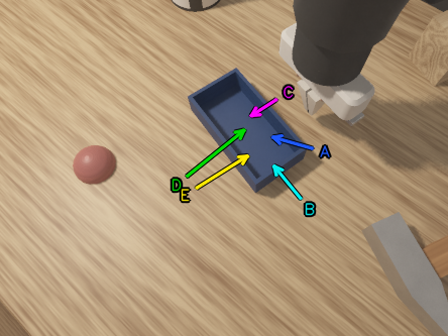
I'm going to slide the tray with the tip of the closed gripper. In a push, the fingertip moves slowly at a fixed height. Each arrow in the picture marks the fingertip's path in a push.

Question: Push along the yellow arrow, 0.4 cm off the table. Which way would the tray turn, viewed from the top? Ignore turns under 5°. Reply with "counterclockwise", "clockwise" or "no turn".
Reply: counterclockwise
